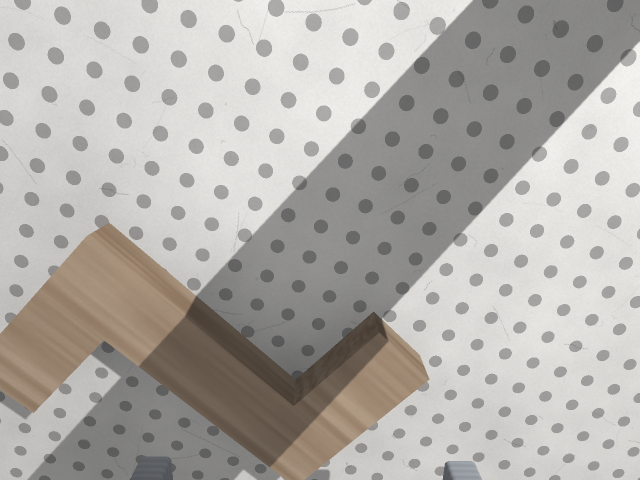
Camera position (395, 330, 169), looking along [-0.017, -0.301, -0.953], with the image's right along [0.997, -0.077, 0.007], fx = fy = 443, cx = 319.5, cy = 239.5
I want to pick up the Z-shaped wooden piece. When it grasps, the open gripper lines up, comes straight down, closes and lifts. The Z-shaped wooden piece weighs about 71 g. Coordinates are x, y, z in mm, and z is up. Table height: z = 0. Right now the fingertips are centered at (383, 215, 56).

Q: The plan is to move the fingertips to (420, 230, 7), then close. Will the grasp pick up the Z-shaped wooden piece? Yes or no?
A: No

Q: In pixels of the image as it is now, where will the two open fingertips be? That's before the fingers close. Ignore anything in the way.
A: (293, 344) and (500, 348)

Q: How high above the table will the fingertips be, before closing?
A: 7 mm
